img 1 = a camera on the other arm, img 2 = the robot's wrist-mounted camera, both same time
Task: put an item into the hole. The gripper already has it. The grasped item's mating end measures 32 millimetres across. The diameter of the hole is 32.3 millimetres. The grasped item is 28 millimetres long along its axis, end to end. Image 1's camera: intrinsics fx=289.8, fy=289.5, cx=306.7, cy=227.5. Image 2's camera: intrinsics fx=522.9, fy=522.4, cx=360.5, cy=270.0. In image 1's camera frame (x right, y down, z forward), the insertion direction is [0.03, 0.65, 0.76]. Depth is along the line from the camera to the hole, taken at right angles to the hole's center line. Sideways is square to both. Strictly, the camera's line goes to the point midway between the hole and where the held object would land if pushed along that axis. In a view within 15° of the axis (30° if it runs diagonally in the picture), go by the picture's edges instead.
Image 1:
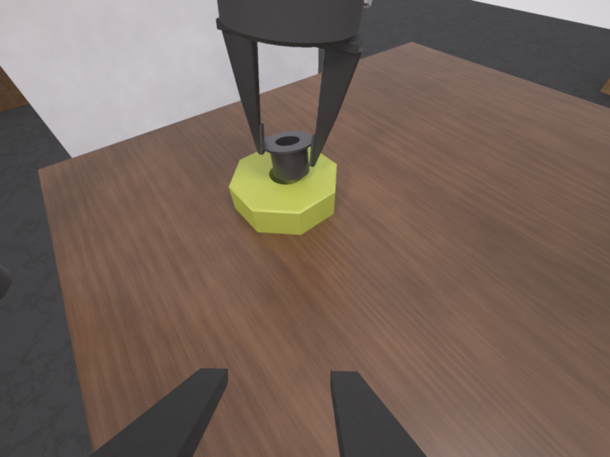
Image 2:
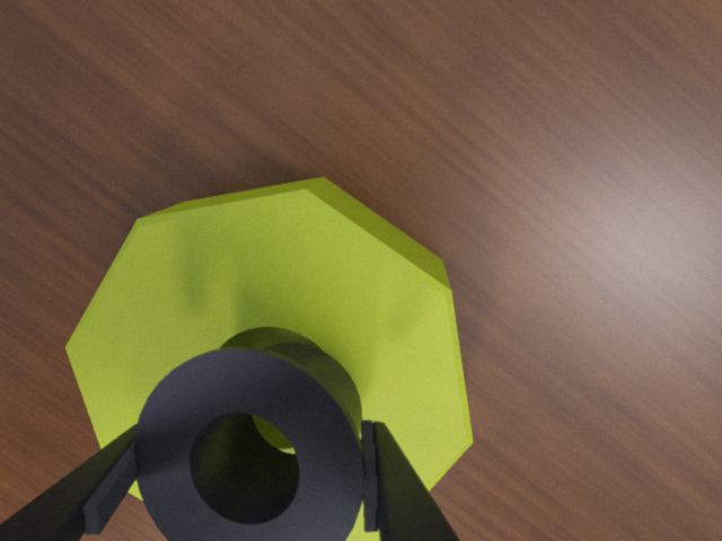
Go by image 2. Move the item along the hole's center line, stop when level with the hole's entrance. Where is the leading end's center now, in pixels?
(297, 400)
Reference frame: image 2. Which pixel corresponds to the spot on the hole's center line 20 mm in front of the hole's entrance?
(249, 439)
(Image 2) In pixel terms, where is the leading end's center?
(293, 410)
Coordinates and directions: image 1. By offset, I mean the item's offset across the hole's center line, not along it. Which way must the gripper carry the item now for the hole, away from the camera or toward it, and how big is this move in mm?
Away from the camera, 4.5 mm.
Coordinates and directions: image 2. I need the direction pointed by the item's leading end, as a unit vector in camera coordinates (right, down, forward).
[0.19, -0.10, 0.98]
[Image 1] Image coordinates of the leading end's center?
(291, 171)
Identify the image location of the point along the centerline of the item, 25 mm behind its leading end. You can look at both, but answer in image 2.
(250, 460)
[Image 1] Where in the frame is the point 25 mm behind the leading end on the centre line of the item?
(288, 144)
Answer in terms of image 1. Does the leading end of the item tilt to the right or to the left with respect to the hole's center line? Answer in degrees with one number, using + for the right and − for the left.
3
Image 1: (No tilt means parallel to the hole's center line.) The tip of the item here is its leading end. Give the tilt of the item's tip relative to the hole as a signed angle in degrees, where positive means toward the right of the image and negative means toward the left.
+3°
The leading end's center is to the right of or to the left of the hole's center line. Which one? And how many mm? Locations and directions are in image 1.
right, 4.5 mm
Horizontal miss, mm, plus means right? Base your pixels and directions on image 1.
4.5 mm
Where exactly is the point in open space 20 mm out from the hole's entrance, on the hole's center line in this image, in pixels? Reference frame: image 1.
(284, 154)
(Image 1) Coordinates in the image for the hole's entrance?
(286, 172)
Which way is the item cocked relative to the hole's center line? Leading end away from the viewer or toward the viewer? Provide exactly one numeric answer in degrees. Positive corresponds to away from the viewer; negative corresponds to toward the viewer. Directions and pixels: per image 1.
-12
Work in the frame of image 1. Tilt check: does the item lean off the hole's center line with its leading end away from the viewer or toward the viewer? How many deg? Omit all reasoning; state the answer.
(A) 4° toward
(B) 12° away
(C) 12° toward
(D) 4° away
C
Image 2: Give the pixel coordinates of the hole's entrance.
(273, 390)
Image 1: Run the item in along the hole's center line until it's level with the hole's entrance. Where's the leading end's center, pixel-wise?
(292, 175)
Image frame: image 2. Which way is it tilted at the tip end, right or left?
right
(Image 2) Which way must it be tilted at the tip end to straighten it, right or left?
left
